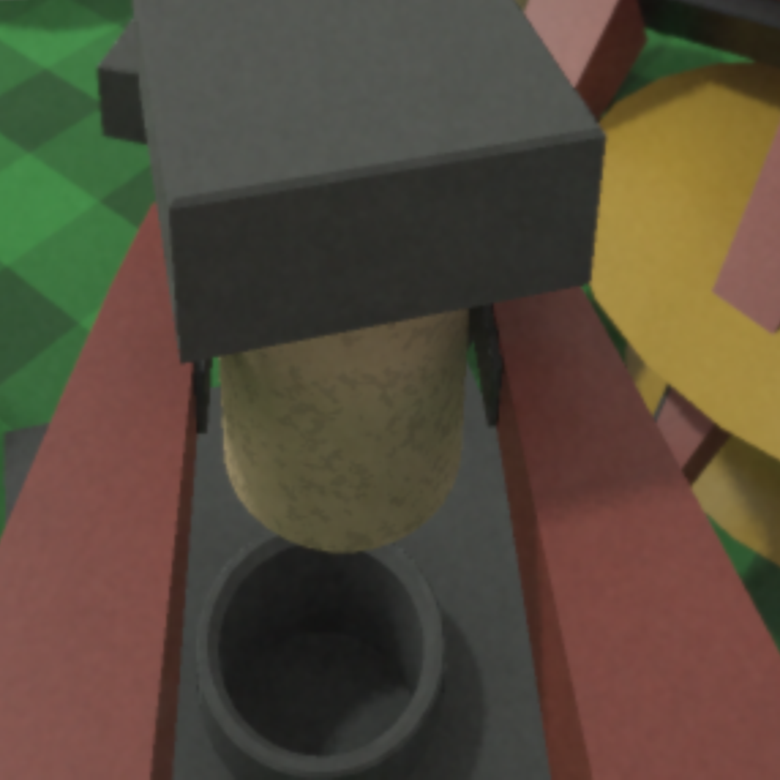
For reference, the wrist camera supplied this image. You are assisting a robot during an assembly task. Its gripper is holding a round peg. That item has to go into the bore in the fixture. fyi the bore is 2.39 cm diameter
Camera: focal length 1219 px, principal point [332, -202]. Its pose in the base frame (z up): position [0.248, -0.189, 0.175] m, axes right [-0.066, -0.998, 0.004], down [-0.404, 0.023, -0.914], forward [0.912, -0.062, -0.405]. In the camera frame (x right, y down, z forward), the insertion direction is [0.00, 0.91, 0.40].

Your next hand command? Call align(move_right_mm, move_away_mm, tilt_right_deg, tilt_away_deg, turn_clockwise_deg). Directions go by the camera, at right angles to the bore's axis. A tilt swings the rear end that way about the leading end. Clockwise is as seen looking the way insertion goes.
align(-2.2, 4.7, 0, 0, 0)

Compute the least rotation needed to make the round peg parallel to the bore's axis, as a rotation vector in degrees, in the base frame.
[0, 0, 0]

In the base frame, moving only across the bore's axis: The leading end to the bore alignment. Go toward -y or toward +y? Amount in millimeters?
+y, 1.8 mm

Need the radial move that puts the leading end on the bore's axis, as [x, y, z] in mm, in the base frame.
[4.8, 1.8, 0.0]

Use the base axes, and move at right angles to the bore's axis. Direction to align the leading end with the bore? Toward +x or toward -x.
+x
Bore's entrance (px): [321, 634]
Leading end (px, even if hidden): [342, 445]
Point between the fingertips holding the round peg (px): [339, 221]
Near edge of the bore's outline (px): [319, 749]
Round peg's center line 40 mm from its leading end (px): [342, 122]
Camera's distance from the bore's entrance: 17.1 cm
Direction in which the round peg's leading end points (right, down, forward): [0.00, 0.91, 0.41]
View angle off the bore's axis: 32 deg
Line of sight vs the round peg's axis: 38 deg
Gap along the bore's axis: 37.2 mm
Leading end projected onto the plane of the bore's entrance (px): [340, 677]
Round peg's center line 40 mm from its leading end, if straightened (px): [345, 122]
